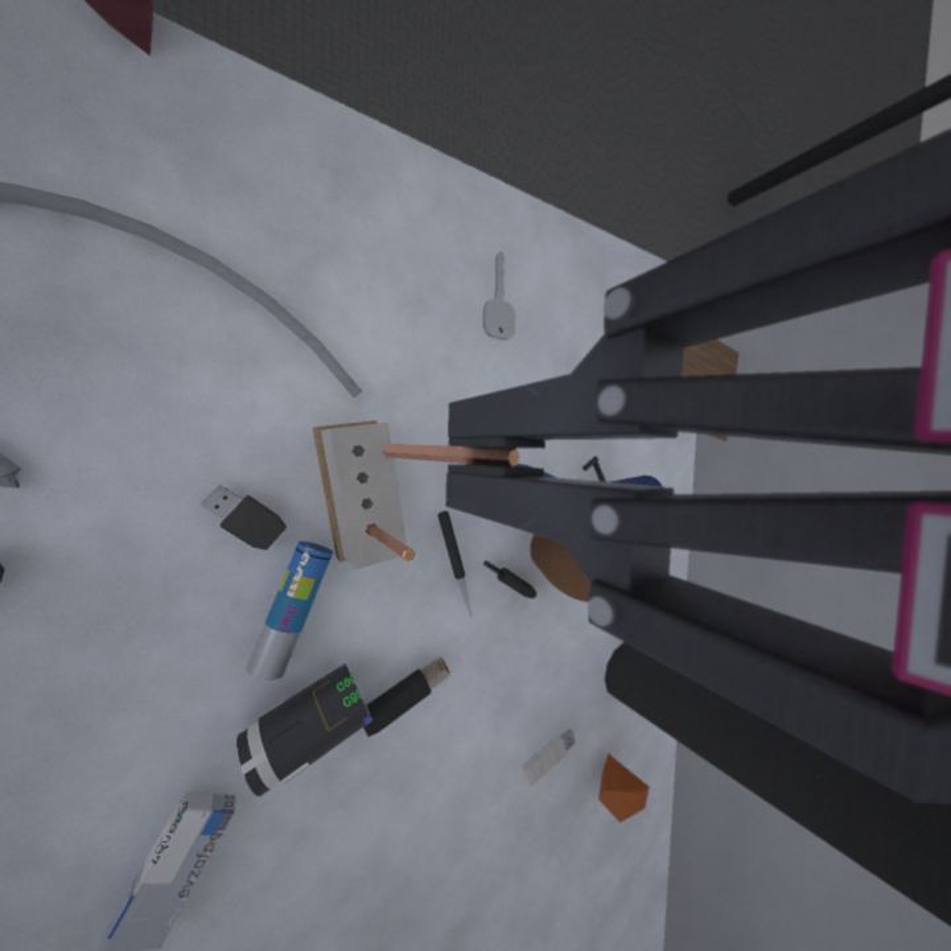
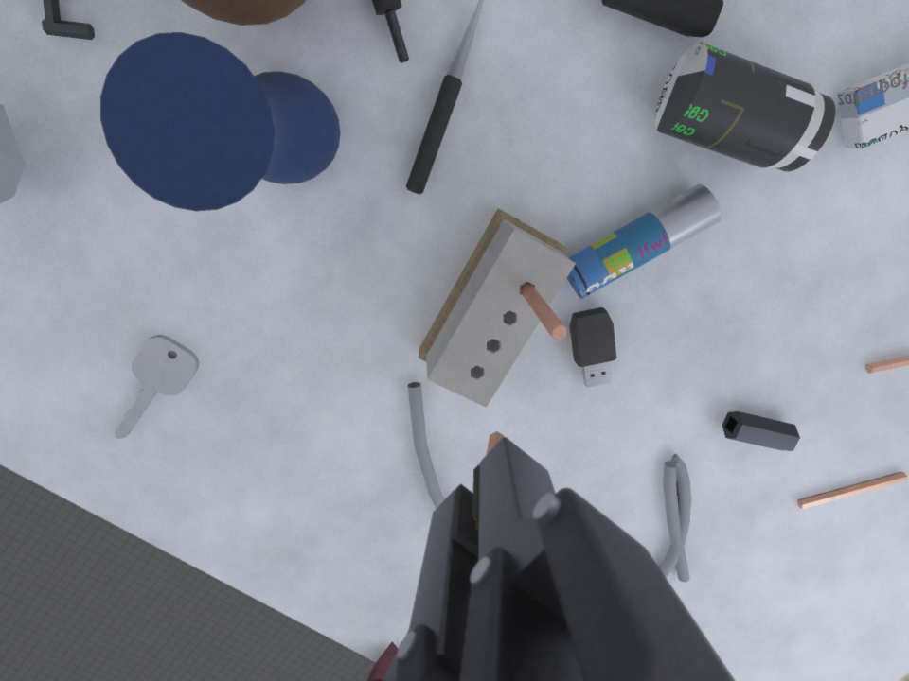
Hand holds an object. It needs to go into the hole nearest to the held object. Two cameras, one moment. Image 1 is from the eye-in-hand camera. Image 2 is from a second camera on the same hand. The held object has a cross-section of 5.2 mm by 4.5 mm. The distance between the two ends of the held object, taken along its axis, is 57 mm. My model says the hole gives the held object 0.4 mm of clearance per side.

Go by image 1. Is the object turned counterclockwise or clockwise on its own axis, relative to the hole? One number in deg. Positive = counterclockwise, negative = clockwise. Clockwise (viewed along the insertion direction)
1
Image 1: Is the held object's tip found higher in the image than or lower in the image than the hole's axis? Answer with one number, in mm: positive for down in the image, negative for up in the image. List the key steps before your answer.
Tip at (388, 450), hole at (358, 451)
Gap along the axis ≈ 50.2 mm
Pushed straight in, it lands at (355, 449)
Its miss has a component of 1.2 px up in the image
Scale that way ≈ 2.13 px/mm
Offset = 1.2 / 2.13 = 0.6 mm
=> -0.6
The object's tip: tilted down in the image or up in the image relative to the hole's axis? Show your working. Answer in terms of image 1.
Tip at (388, 450)
50 mm back along its center line: (493, 456)
If it were straight, that would be at (452, 451)
The difference has a component of 5.6 px down in the image
At about 3.99 px/mm, that's 5.6 / 3.99 = 1.4 mm
Its back end leans asin(1.4 / 50) = 2° that way, so its tip points up in the image
=> up
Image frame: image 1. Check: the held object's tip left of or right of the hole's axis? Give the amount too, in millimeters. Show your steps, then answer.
Tip at (388, 450), hole at (358, 451)
Gap along the axis ≈ 50.2 mm
Pushed straight in, it lands at (355, 449)
Its miss has a component of 3.6 px left
Scale that way ≈ 2.17 px/mm
Offset = 3.6 / 2.17 = 1.7 mm
=> left, 1.7 mm
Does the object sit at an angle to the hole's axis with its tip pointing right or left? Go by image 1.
left
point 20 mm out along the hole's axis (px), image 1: (370, 451)
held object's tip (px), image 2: (496, 438)
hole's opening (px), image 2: (477, 372)
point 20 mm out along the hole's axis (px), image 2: (482, 394)
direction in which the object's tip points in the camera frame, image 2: [0.12, -0.16, 0.98]
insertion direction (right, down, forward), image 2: [-0.07, -0.34, 0.94]
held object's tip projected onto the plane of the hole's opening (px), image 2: (479, 375)
